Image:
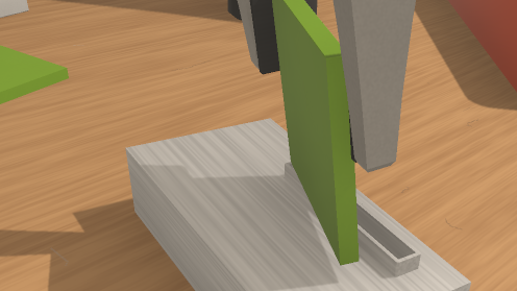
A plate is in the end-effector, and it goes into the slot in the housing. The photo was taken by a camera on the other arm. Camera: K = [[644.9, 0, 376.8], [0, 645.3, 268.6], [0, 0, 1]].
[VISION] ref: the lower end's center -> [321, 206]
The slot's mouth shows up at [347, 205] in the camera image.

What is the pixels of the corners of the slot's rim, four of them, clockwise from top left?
[288, 164], [305, 160], [416, 252], [398, 259]
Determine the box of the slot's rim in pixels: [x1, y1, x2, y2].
[288, 160, 416, 259]
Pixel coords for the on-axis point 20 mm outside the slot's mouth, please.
[352, 145]
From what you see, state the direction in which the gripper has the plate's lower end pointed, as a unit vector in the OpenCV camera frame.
[0.02, 0.77, 0.64]
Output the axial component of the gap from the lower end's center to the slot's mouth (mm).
1 mm
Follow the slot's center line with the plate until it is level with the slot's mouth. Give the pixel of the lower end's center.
[321, 208]
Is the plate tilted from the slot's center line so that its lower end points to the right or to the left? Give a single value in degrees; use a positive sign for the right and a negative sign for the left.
+7
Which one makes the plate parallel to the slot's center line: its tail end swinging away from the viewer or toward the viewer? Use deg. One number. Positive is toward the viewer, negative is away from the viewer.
-2
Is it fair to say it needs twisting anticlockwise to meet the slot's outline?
Yes
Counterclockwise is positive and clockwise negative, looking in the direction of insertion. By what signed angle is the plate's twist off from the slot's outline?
-18°
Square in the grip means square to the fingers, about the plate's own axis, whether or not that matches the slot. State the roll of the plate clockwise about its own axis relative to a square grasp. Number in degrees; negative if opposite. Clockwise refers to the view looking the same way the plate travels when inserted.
+10
